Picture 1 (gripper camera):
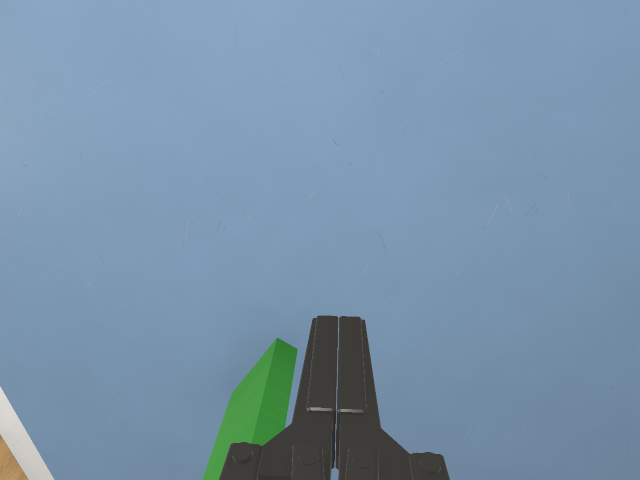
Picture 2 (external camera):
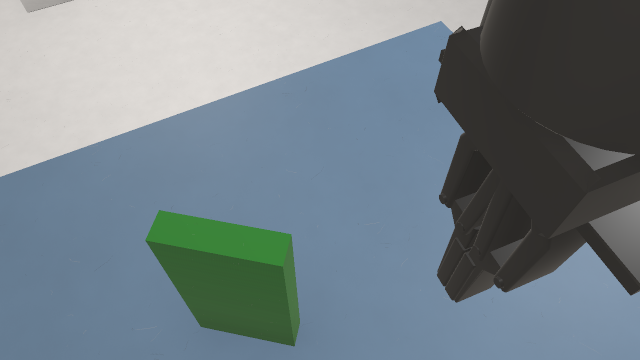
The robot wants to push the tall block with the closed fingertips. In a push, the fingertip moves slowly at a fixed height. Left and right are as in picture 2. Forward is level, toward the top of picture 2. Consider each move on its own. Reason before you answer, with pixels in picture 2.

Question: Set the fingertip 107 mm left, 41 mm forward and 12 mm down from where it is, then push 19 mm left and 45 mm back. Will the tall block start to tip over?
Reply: Center of mass: (237, 289)
Path: (263, 220) to (221, 295)
The push is 83 mm up, and the edge of the base is 10 mm past the center of mass.
Tipping takes table friction over about 0.1, and most tables have more.
Answer: Yes

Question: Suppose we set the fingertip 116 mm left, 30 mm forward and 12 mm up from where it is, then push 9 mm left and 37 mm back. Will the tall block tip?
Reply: Center of mass: (237, 289)
Path: (240, 216) to (214, 281)
The push is 106 mm up, and the edge of the base is 8 mm past the center of mass.
Tipping takes table friction over about 0.1, and most tables have more.
Answer: Yes

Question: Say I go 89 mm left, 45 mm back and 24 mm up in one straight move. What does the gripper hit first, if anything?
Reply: Path of the gripper's tip: (464, 279) to (284, 357)
Height above the table: 94 mm to 118 mm
Nothing is in the way.
Answer: Nothing
